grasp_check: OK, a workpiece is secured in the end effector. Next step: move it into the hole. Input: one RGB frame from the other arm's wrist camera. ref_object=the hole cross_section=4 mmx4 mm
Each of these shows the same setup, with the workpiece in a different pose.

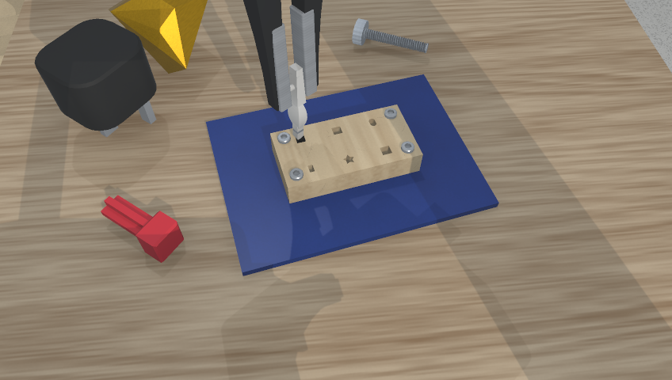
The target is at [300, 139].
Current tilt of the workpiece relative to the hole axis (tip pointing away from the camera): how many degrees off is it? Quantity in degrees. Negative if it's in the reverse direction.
-3

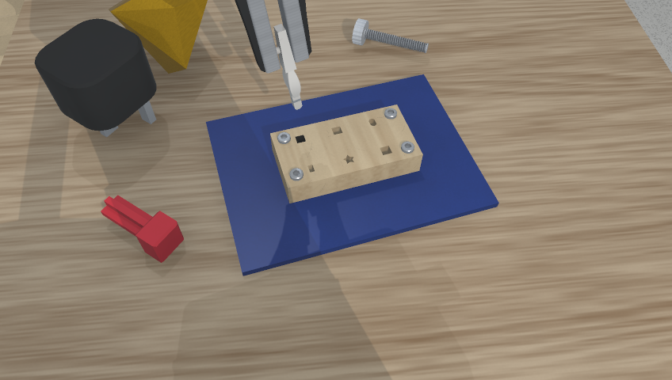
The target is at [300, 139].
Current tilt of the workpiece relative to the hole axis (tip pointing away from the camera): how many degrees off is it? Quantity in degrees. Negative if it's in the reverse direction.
-2

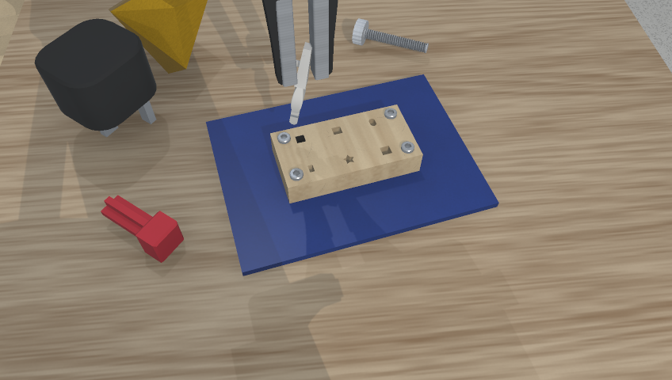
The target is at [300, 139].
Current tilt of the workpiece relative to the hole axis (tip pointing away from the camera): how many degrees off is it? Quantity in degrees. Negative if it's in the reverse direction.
-3

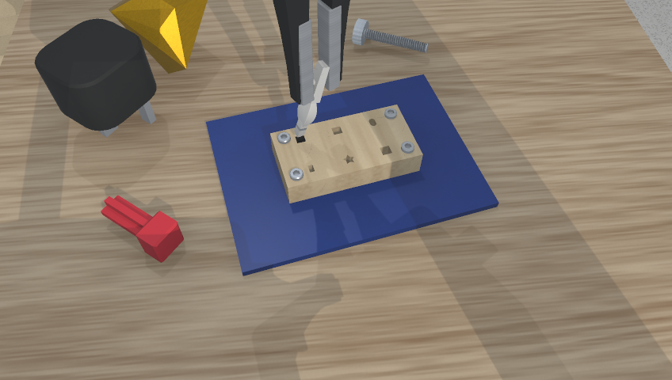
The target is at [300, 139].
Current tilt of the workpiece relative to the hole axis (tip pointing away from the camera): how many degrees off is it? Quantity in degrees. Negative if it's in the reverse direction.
-4

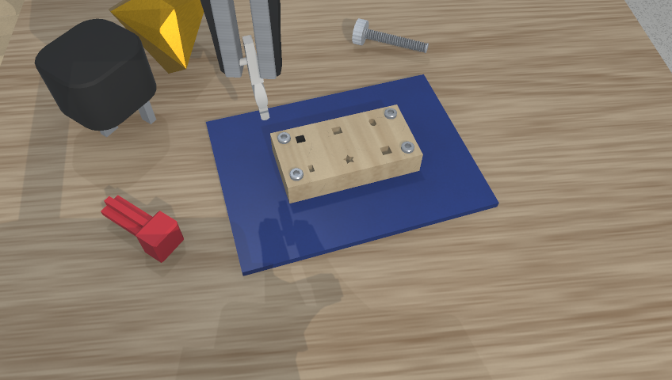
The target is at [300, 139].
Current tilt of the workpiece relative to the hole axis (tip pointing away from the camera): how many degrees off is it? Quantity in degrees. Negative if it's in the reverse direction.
1

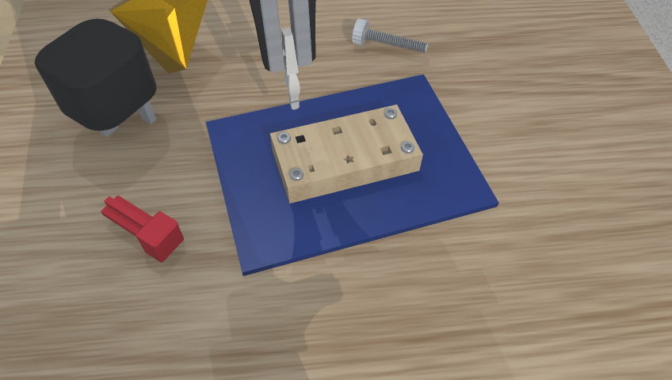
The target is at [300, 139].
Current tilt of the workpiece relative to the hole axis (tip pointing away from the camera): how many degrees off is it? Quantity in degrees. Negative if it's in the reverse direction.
1

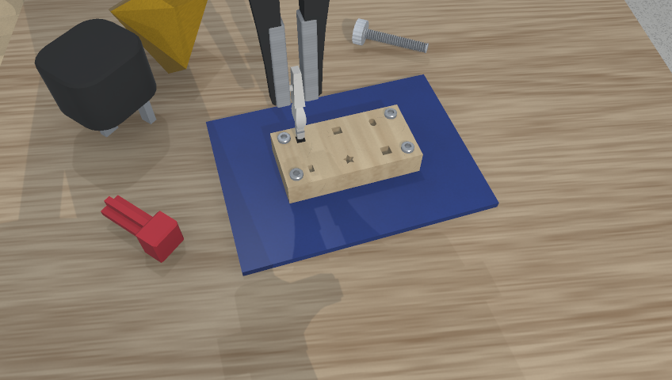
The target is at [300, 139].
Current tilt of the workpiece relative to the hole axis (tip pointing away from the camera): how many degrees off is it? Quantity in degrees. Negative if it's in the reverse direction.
0

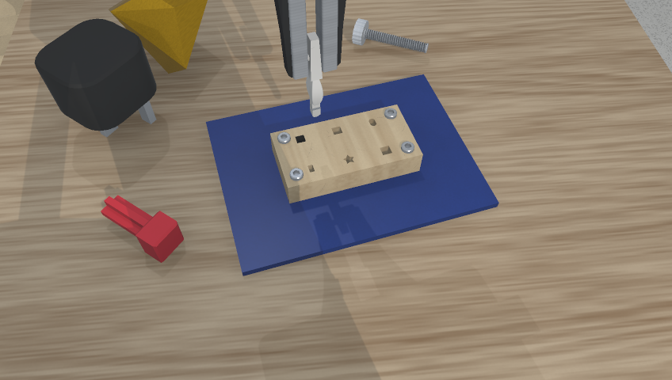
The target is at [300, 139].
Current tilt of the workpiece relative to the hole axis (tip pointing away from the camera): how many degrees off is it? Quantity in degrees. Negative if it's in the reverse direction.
0
